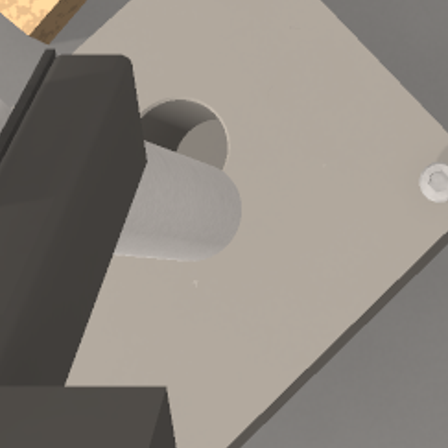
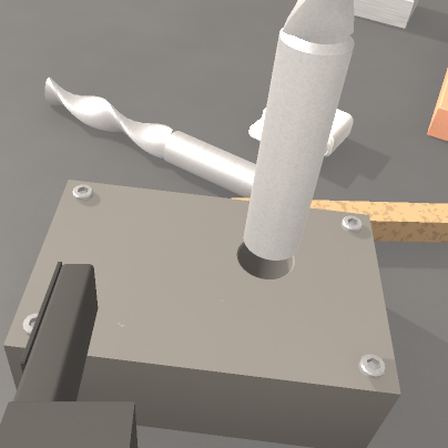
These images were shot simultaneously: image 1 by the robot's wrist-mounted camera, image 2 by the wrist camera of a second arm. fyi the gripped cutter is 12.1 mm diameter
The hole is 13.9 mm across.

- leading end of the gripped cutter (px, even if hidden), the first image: [196, 212]
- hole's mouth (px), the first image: [177, 149]
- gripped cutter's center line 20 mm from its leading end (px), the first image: [150, 201]
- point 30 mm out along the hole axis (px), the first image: [115, 128]
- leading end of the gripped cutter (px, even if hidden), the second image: [270, 244]
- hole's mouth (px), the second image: [265, 257]
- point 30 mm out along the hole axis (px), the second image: [288, 163]
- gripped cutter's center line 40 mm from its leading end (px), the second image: [307, 77]
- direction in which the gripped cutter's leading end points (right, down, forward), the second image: [-0.07, 0.73, 0.68]
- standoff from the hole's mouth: 17 mm
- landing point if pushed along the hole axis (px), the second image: [259, 291]
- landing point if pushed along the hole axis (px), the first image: [223, 216]

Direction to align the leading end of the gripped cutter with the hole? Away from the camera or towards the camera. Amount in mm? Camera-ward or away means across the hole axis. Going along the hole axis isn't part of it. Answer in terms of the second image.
away, 11 mm

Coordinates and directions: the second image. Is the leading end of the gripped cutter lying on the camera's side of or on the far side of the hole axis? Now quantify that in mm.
camera's side, 11 mm

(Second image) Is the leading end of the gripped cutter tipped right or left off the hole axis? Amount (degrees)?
right, 1 degree

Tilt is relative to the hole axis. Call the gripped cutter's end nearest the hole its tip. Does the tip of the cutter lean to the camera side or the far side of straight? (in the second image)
It leans to the camera side, by 2°.

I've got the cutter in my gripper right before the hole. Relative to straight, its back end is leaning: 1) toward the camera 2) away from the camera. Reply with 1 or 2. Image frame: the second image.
2
